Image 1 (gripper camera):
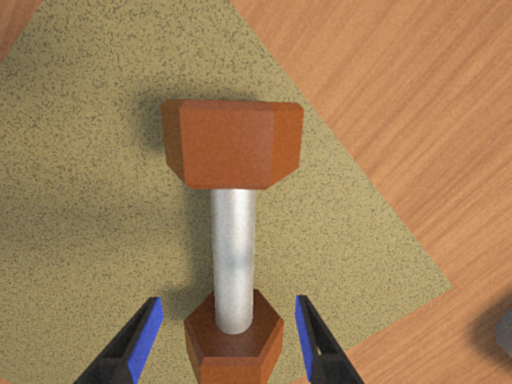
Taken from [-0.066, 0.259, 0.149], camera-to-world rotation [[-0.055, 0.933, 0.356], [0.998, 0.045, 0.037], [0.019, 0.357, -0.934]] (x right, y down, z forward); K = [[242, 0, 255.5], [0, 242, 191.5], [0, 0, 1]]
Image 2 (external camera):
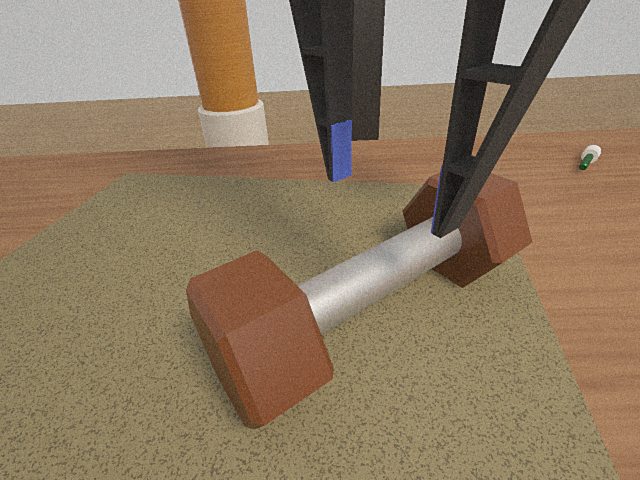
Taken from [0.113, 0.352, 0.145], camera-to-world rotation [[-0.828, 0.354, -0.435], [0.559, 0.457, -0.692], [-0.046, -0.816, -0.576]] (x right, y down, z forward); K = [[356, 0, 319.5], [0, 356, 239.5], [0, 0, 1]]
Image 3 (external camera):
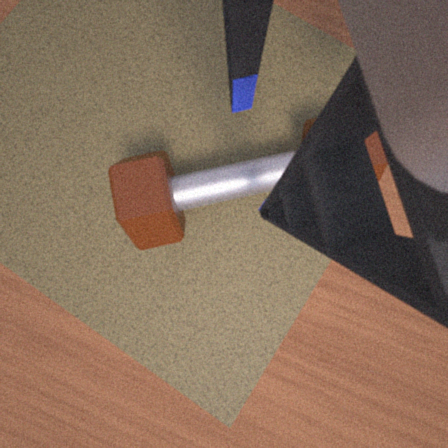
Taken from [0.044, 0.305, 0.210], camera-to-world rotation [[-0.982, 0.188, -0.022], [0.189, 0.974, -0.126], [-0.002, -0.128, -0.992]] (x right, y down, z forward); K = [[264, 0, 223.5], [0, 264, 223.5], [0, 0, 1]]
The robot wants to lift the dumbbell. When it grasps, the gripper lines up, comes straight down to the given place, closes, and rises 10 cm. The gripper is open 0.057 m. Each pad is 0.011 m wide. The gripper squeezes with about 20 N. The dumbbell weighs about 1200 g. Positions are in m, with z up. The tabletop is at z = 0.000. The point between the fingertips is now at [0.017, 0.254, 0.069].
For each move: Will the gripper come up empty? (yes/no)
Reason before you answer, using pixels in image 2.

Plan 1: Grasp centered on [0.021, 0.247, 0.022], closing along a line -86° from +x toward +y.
Open fingertips: [330, 253] and [408, 308]
Their height above the table: 0.022 m
Way in: clear.
The fingers overlap it by 0.020 m from their tips.
Width at the pads: 0.023 m
Once gripped, the pads press on it head-on.
Weight: about 1200 g
Center of mass: [376, 272], 0.001 m horizontally from the middle of where it's gripped
The pads can hold that.
Answer: no
